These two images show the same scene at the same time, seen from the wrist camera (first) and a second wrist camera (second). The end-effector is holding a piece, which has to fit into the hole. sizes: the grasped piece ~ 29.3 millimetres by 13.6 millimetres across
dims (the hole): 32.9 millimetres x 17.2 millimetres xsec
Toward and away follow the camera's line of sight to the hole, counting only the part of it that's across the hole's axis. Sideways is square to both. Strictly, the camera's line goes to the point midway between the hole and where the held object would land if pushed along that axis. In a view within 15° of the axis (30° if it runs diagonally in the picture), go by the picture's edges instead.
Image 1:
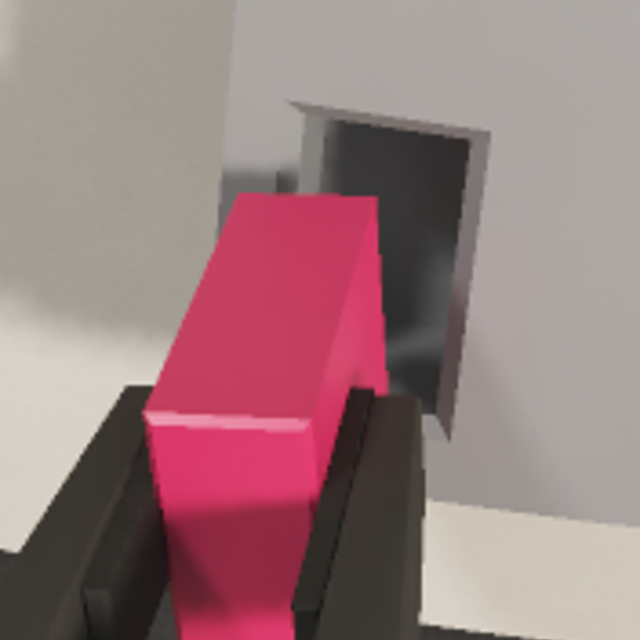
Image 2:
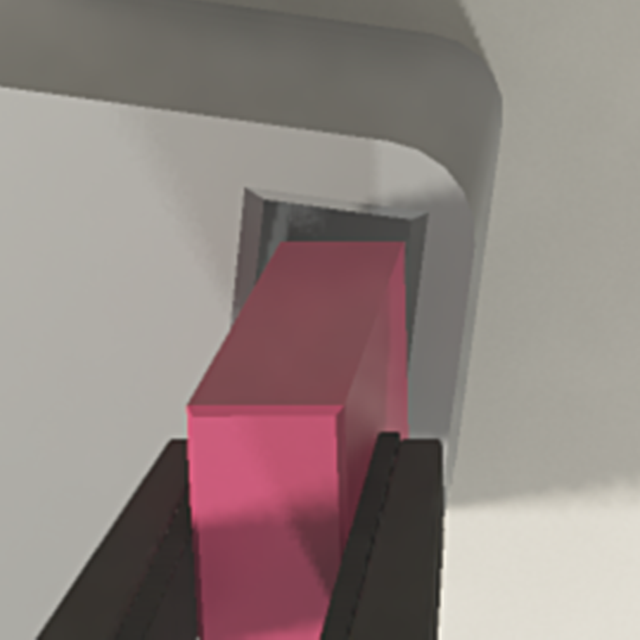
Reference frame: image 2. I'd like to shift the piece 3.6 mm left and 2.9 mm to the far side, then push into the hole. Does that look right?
Not yet. Tilt the piece's back end 3° to the far side, pivoting on its leading end. Turn it 8° clockwise, as seen from its back end. Then make that move, and slide it straight in.
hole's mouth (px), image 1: (369, 278)
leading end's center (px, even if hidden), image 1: (317, 321)
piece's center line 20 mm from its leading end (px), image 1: (285, 428)
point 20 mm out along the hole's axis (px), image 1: (342, 370)
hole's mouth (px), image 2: (319, 346)
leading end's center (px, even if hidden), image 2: (347, 363)
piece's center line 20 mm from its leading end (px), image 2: (314, 448)
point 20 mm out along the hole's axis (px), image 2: (285, 434)
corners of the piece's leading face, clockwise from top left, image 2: (288, 245), (398, 245), (404, 478), (297, 478)
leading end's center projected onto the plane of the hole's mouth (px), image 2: (357, 334)
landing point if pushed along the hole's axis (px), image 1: (327, 290)
